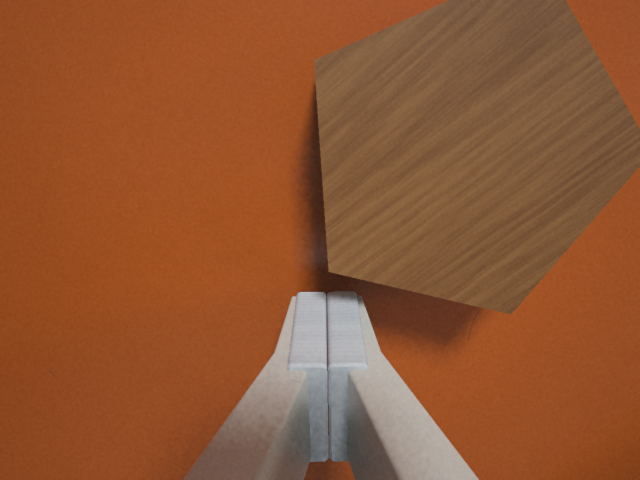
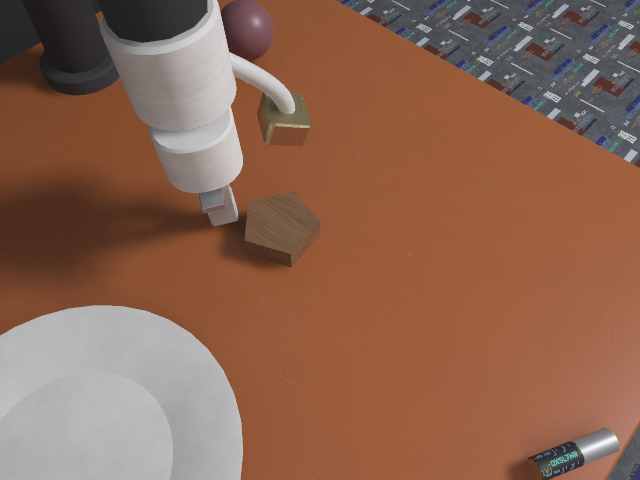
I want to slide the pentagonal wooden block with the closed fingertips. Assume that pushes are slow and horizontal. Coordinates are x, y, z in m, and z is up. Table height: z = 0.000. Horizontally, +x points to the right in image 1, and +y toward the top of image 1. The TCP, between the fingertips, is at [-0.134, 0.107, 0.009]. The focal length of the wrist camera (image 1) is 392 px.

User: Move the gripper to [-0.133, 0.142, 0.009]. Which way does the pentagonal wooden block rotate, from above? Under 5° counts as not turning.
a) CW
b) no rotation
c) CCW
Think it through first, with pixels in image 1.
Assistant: The push goes from [327, 332] to [332, 211].
In image 1, it goes mostly up.
The center of mass is at [450, 158]. Projected to the push's height, it's at [446, 157].
The push's line passes left of the center of mass.
Pushing up, left of the center of mass, turns it clockwise.
Answer: a

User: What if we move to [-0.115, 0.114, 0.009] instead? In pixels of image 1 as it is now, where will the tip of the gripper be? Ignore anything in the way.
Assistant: [398, 310]

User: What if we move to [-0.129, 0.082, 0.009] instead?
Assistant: [342, 406]

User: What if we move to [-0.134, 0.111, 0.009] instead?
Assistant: [327, 318]

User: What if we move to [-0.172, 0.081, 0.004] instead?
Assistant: [203, 396]

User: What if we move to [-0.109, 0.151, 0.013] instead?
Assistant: [434, 178]

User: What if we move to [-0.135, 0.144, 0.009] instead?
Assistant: [322, 203]
